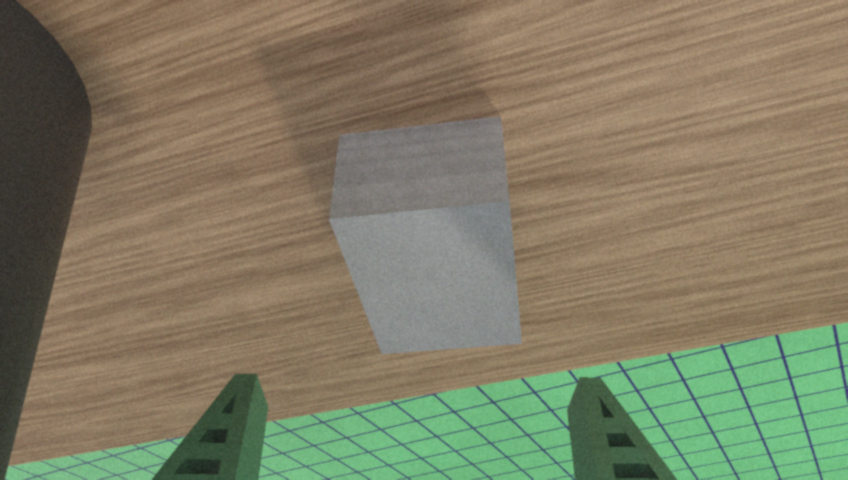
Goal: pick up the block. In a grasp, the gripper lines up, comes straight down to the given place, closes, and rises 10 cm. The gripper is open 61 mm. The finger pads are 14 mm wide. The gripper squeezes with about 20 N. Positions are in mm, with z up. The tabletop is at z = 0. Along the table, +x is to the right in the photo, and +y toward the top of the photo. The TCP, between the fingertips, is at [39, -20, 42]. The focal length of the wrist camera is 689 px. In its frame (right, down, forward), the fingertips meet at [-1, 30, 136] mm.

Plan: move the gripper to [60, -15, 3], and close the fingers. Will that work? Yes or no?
No

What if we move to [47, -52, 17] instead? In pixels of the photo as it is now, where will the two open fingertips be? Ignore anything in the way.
[332, 360] and [571, 363]

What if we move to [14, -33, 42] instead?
[157, 418] and [446, 421]
